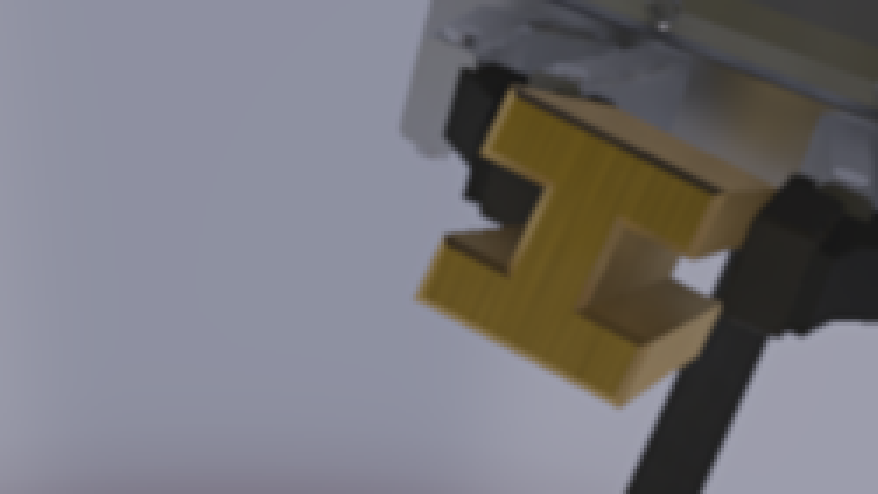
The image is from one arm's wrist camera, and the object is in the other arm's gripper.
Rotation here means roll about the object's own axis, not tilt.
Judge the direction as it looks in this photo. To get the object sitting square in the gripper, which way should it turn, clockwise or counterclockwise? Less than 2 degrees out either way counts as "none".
Counterclockwise
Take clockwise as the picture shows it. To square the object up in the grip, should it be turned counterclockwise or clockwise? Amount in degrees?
Counterclockwise, 5 degrees
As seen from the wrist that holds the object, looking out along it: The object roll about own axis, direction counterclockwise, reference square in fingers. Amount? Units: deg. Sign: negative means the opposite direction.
5
